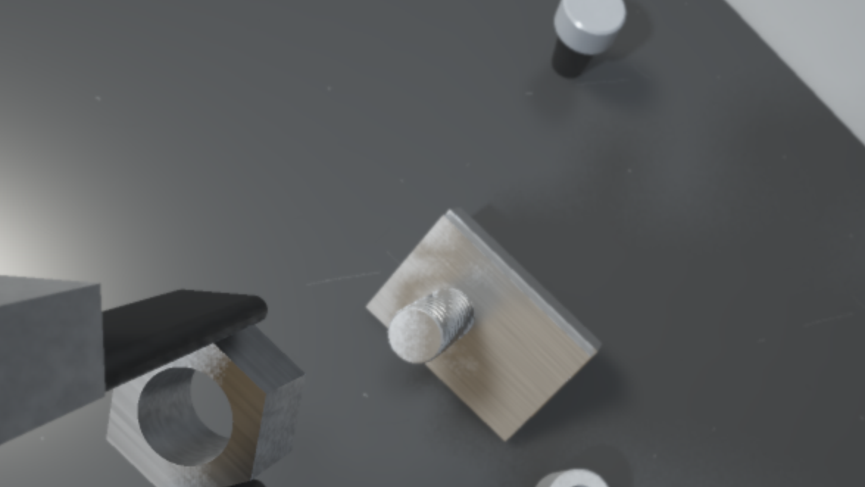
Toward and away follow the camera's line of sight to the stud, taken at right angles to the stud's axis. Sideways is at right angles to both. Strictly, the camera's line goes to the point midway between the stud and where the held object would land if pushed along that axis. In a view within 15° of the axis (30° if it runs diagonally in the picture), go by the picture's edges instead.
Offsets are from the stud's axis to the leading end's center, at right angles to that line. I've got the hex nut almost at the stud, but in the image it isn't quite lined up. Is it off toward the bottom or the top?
top
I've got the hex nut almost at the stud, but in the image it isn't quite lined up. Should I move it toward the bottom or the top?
bottom
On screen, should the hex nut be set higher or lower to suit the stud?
lower
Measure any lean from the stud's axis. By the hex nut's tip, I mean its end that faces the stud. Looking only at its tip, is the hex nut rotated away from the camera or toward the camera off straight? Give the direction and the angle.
Away from the camera, 7°
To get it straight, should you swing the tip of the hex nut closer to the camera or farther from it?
closer
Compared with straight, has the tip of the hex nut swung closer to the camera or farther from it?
farther
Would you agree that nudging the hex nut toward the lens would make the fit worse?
No
